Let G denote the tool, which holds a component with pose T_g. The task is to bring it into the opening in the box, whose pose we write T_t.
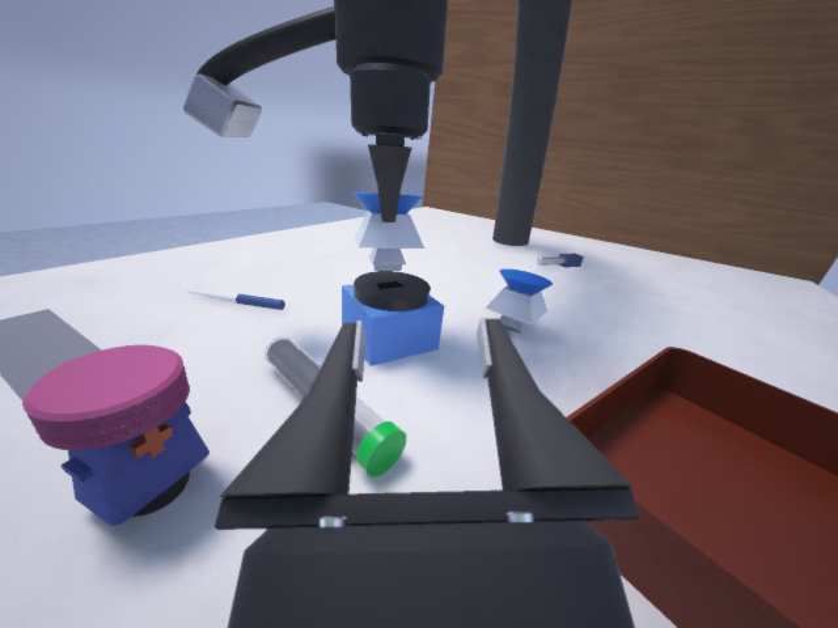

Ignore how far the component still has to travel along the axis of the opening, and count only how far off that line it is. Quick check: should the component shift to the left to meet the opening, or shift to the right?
It should shift to the right.

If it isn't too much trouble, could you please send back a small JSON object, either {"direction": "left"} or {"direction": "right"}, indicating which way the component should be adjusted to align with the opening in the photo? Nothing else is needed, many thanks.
{"direction": "right"}
